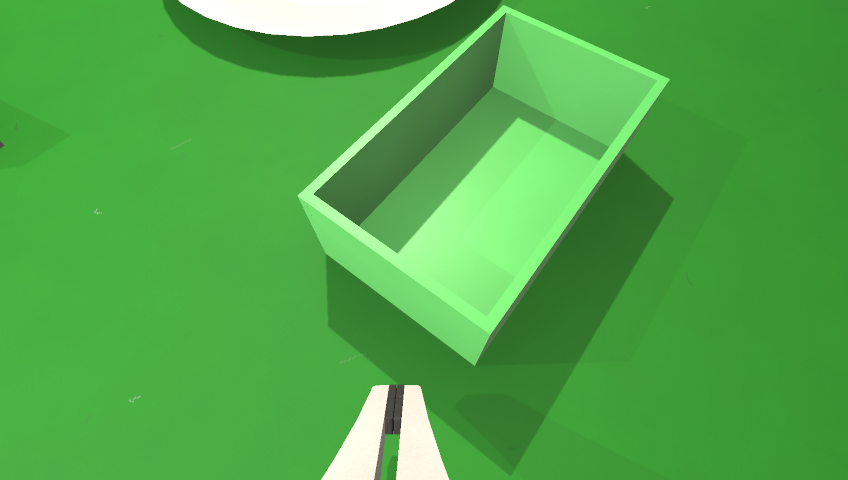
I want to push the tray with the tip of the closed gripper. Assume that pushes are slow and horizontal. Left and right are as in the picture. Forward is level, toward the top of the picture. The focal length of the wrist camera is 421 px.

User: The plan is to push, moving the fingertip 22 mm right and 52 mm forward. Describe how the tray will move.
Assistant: It slides along with almost no turn.
